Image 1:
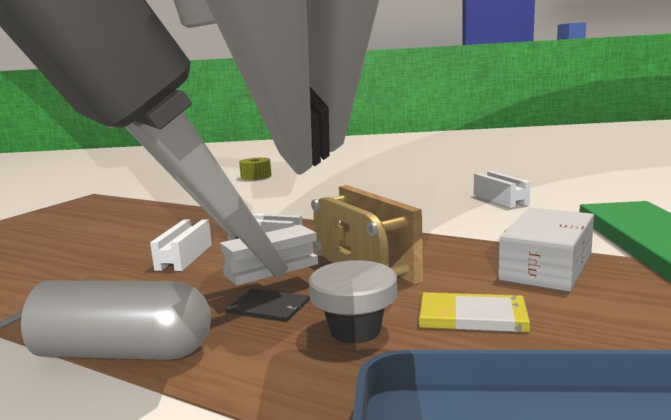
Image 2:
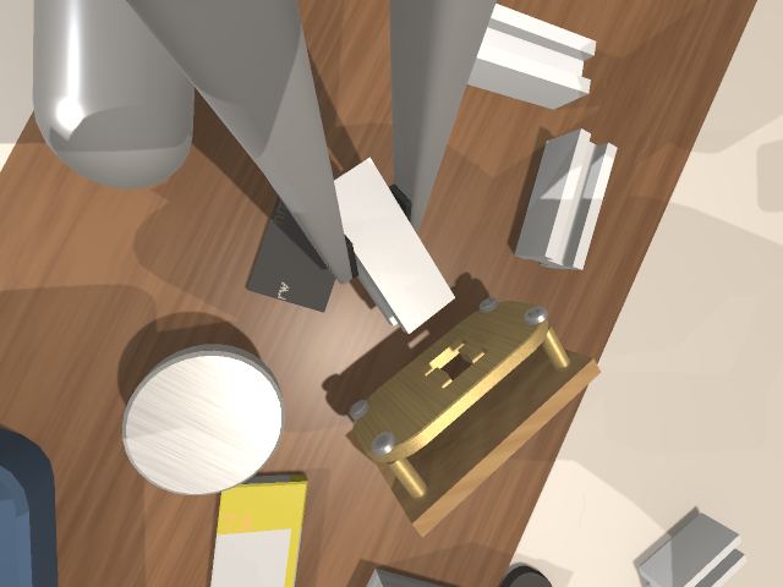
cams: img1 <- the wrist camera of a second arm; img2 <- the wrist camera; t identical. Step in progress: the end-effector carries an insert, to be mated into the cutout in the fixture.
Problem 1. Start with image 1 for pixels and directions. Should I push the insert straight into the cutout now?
Yes. It's lined up and straight, so slide it straight in.

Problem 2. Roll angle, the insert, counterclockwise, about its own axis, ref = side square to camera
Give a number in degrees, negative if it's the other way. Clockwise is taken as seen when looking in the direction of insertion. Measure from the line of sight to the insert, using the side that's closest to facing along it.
-21
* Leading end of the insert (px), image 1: [309, 244]
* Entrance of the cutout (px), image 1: [341, 236]
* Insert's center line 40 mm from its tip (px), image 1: [235, 261]
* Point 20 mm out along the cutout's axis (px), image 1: [308, 244]
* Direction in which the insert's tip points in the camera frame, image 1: [0.86, -0.18, 0.48]
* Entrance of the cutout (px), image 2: [452, 361]
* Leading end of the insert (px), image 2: [420, 311]
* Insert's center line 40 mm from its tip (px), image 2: [344, 192]
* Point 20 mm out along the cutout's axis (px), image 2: [419, 309]
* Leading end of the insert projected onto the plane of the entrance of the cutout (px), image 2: [452, 361]
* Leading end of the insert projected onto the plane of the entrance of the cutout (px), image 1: [341, 236]
